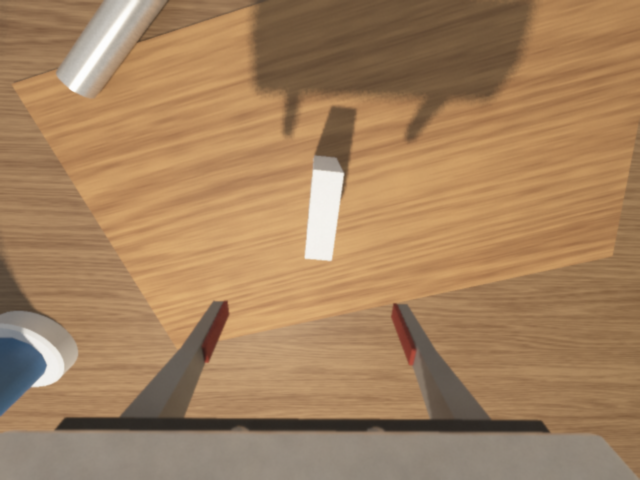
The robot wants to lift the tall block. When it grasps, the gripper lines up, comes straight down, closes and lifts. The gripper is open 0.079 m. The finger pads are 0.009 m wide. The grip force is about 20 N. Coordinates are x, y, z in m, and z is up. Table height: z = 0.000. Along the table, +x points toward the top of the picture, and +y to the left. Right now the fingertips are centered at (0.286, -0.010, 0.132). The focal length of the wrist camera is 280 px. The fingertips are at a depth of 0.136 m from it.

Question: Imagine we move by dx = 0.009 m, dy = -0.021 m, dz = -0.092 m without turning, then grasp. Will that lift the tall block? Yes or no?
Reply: Yes

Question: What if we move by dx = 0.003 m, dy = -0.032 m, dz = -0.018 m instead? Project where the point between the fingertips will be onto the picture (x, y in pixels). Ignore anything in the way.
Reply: (370, 282)

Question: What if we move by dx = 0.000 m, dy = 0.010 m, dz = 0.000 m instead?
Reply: (290, 308)

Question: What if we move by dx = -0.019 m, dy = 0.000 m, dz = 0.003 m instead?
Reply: (311, 343)

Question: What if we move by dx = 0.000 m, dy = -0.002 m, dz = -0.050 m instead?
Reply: (314, 259)
